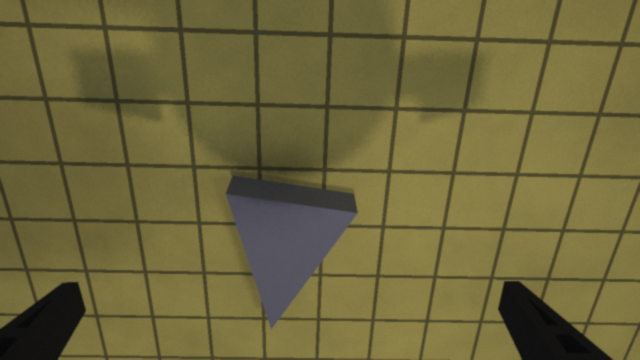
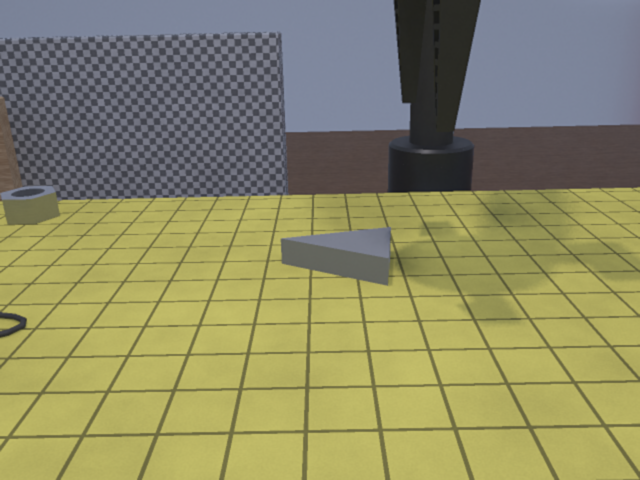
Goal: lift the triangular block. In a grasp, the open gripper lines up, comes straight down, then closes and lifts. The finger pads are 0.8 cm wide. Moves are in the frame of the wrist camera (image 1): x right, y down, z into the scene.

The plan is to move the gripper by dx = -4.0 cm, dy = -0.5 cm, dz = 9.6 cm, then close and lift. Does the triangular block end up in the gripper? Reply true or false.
false

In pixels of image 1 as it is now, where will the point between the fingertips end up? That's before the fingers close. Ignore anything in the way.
(216, 229)

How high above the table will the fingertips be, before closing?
0.5 cm

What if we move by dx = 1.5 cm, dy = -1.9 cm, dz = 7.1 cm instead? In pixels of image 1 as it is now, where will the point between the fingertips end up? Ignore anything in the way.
(342, 199)

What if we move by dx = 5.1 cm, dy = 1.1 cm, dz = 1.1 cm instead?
(492, 327)

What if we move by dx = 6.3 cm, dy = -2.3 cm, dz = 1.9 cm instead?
(523, 194)

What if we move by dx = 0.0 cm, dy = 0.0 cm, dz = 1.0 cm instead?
(295, 285)

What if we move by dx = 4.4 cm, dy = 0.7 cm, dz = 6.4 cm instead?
(420, 269)

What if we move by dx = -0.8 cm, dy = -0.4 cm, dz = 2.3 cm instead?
(270, 260)
